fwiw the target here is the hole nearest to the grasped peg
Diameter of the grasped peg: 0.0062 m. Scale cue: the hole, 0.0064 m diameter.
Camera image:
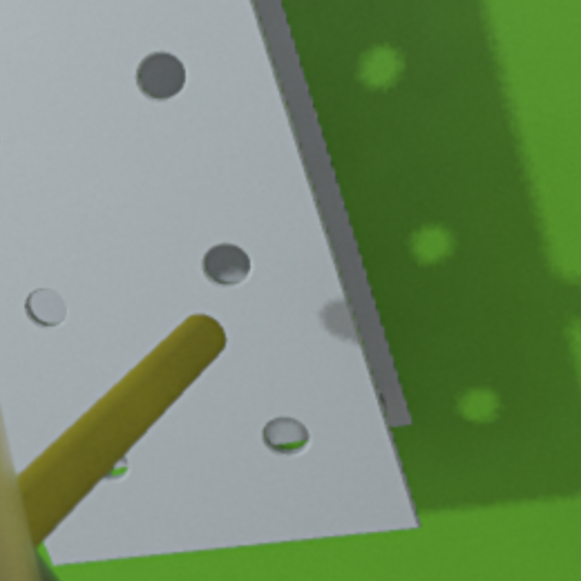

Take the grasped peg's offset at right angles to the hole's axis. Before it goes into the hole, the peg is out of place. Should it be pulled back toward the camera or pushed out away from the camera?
Pulled back

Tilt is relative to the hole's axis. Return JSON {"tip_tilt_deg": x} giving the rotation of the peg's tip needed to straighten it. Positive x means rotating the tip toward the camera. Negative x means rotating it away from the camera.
{"tip_tilt_deg": -3}

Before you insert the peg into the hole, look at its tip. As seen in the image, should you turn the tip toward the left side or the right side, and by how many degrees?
The left side, 14 degrees

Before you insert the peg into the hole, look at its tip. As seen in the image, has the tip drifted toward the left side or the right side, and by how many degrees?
The right side, 14 degrees
